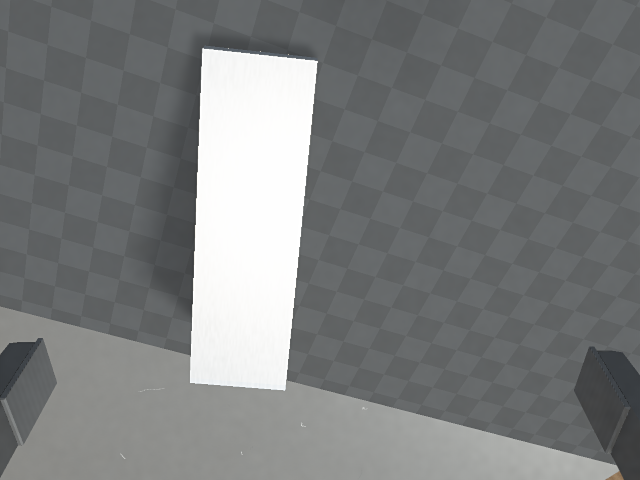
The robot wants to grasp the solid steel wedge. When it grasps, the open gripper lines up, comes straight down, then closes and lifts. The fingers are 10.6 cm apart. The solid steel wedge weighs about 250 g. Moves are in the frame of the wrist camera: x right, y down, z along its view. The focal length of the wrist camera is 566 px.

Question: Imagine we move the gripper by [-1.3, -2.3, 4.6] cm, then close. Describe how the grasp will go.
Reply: It's held firmly, and lifts cleanly.
